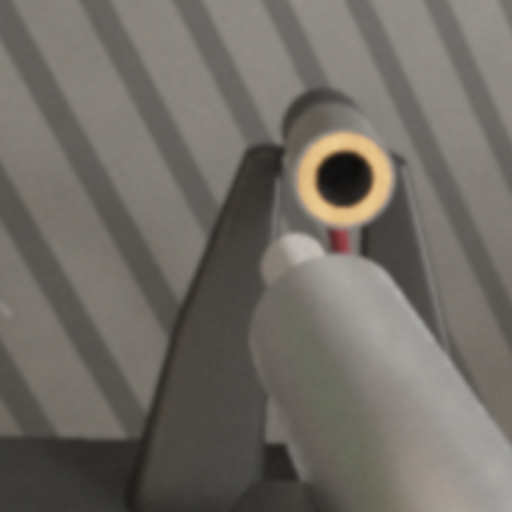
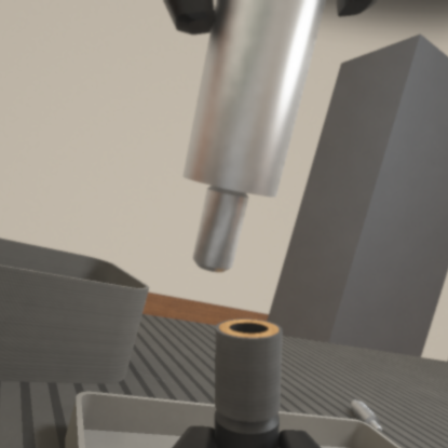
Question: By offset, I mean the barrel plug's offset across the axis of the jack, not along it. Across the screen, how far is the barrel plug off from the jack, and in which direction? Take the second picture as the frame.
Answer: 5.4 mm to the left

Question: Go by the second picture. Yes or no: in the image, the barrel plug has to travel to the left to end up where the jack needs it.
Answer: No

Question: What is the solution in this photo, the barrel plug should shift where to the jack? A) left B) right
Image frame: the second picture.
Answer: B

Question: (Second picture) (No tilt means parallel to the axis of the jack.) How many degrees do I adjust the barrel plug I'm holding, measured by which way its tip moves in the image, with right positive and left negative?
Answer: 12°

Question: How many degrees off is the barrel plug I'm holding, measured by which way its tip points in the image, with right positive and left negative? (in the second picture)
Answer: -12°

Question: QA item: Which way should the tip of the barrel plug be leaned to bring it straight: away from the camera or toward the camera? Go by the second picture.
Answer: The tip should be leaned 7° toward the camera.

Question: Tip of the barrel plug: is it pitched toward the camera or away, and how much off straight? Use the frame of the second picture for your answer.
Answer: Away, 7°

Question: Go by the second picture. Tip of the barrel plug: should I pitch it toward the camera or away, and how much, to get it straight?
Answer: Toward, 7°

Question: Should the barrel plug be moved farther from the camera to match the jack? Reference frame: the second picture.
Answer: Yes

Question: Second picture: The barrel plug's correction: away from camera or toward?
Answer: Away from the camera.

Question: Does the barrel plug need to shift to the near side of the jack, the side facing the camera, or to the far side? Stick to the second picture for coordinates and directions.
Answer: far
